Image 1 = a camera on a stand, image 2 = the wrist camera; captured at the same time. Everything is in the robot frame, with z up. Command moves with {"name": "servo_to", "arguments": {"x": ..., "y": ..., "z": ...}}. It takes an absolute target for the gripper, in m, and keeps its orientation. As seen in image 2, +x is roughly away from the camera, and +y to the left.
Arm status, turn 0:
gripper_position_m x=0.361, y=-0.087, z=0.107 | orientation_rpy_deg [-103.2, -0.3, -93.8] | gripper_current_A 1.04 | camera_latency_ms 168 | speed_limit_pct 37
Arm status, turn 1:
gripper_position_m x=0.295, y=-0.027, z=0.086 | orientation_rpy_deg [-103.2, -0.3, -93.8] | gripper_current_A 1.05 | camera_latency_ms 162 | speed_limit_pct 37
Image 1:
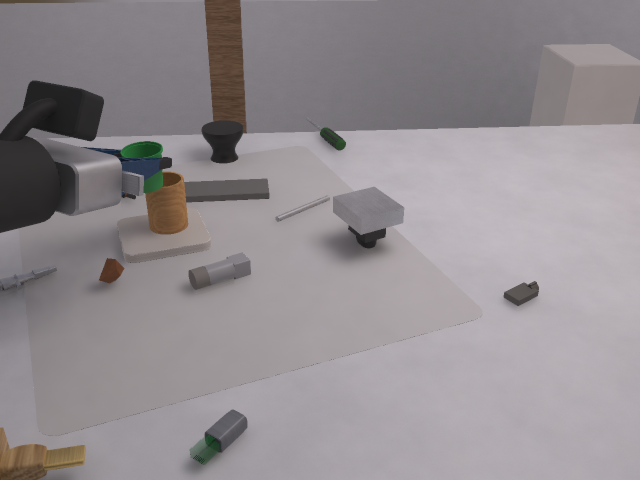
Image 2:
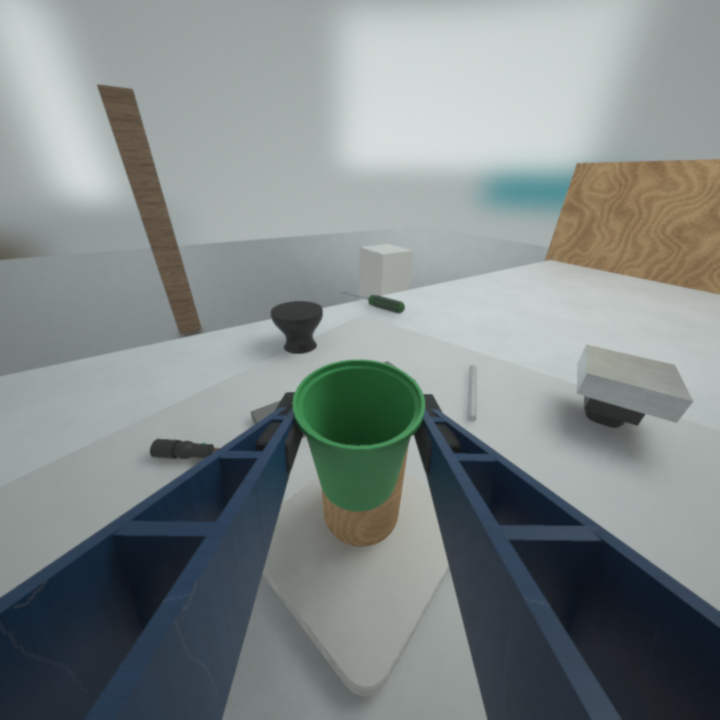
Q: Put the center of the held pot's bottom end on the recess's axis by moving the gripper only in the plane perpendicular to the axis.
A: {"name": "servo_to", "arguments": {"x": 0.315, "y": -0.030, "z": 0.086}}

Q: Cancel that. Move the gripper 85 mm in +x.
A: {"name": "servo_to", "arguments": {"x": 0.380, "y": -0.027, "z": 0.086}}

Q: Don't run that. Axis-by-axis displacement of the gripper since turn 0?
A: x=-0.066, y=0.060, z=-0.021
